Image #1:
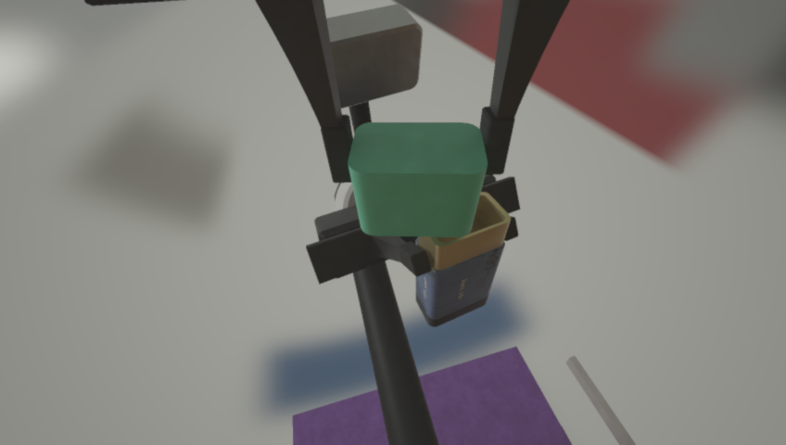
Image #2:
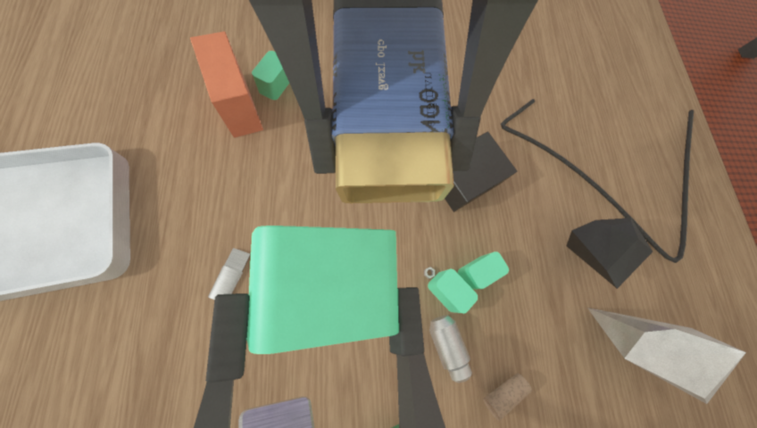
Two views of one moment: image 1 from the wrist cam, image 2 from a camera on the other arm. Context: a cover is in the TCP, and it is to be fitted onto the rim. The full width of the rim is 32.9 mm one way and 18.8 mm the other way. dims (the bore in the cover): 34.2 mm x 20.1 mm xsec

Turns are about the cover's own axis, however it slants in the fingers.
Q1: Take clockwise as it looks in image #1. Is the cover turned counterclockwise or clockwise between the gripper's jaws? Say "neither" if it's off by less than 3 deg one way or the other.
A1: clockwise
